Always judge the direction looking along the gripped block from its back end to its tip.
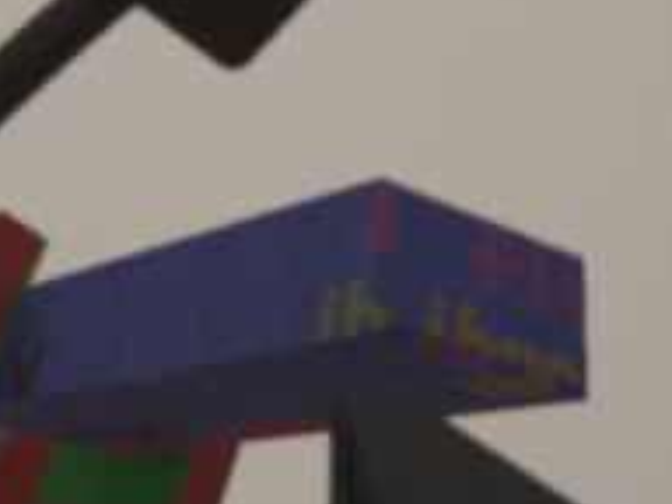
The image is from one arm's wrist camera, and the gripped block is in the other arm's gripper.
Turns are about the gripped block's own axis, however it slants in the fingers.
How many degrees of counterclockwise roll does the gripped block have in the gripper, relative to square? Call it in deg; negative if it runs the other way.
-14.2
